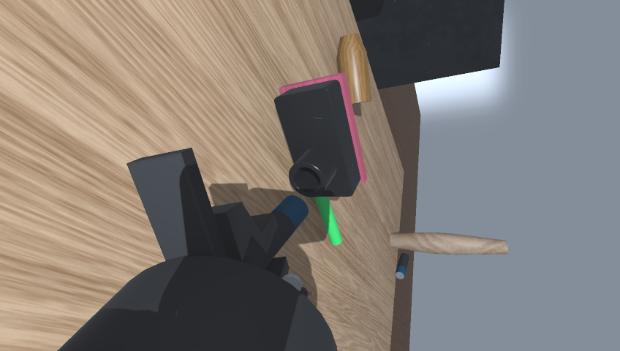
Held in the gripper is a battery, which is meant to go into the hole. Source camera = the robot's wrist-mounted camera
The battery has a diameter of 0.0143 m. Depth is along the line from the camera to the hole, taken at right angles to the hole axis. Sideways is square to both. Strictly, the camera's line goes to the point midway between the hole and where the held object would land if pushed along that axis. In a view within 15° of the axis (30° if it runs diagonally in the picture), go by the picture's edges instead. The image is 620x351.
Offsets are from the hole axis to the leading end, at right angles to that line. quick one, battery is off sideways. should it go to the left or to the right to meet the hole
to the left

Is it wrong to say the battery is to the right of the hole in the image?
No

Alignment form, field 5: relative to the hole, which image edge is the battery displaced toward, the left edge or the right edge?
Right edge

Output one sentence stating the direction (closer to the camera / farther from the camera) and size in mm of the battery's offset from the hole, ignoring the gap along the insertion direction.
The battery is 1.5 mm farther from the camera.

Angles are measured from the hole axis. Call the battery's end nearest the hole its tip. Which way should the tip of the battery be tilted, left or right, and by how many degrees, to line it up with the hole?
Left, 4 degrees
